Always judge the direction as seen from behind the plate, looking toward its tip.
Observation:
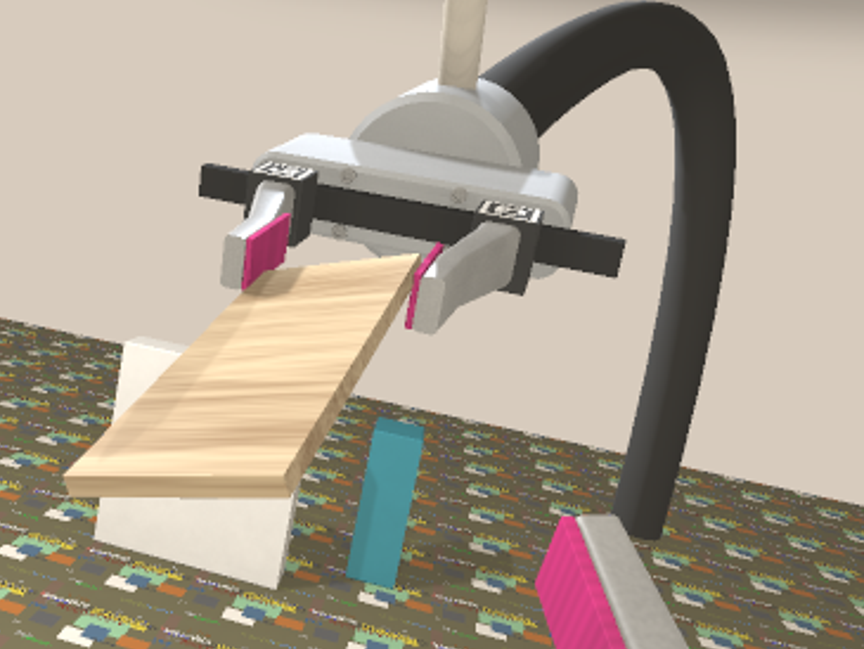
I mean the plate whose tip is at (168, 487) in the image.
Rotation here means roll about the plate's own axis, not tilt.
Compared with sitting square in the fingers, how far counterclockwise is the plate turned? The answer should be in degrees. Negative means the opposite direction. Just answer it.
-19
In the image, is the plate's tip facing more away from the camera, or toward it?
Toward
